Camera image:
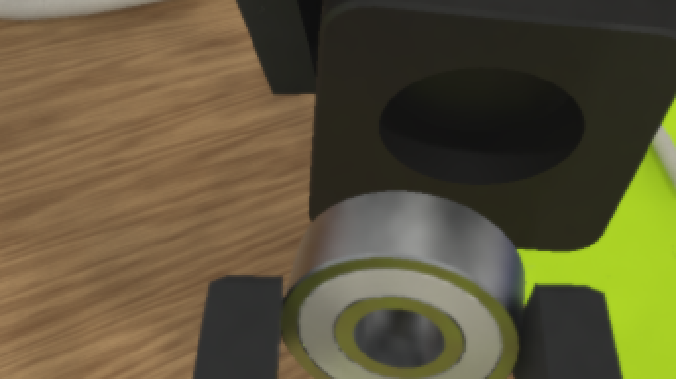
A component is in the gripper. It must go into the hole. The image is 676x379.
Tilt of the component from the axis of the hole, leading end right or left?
Right
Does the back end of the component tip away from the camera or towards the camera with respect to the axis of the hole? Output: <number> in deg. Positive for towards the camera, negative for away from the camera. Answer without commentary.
14
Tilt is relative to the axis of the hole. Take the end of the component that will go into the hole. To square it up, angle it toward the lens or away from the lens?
Toward the lens
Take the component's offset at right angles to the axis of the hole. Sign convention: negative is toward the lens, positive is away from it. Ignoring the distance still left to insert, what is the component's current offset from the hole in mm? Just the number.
-2.3
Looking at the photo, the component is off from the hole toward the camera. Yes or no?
Yes
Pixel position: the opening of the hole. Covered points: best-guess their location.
(481, 130)
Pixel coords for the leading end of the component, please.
(410, 274)
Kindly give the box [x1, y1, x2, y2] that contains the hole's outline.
[379, 67, 583, 184]
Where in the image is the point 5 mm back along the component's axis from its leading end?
(404, 310)
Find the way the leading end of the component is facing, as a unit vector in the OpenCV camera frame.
[0.09, -0.58, 0.81]
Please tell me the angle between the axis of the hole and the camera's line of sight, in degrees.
56
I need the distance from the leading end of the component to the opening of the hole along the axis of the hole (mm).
21.2
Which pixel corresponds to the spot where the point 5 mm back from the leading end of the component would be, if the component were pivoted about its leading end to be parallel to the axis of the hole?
(408, 316)
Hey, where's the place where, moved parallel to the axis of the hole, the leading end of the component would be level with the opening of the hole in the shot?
(416, 119)
